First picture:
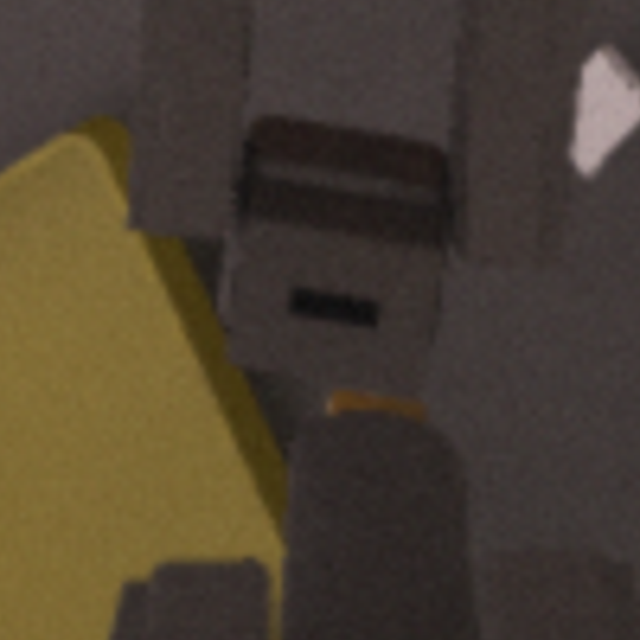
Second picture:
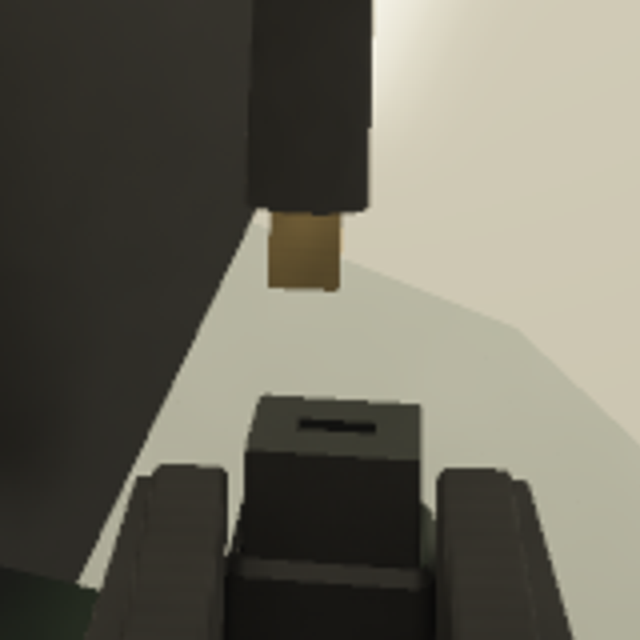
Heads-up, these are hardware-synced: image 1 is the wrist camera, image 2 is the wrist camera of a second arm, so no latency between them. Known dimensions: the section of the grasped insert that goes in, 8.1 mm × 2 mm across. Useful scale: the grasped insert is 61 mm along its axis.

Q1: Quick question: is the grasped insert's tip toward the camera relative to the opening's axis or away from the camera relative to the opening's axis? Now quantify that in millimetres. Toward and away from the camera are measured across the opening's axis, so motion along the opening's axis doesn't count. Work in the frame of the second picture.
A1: away, 2 mm

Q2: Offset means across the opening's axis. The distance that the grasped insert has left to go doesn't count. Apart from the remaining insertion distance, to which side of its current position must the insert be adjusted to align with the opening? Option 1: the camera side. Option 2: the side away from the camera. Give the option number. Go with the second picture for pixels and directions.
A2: 1
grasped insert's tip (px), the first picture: [377, 407]
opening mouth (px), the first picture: [334, 307]
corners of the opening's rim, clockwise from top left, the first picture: [291, 285], [382, 301], [377, 329], [287, 314]
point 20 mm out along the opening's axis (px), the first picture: [330, 418]
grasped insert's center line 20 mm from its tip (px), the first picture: [378, 542]
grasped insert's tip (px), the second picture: [303, 286]
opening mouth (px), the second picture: [336, 426]
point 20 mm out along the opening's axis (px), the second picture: [342, 221]
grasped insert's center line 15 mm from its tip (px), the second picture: [308, 141]
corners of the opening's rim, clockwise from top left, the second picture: [298, 418], [376, 423], [375, 434], [296, 429]
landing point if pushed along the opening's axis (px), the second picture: [299, 415]
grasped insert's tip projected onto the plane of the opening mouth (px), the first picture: [376, 338]

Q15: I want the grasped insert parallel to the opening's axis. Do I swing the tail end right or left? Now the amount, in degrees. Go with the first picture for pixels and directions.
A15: 0 deg

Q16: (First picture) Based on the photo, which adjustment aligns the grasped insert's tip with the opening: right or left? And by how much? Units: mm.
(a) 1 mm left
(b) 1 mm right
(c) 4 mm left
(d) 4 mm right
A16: c
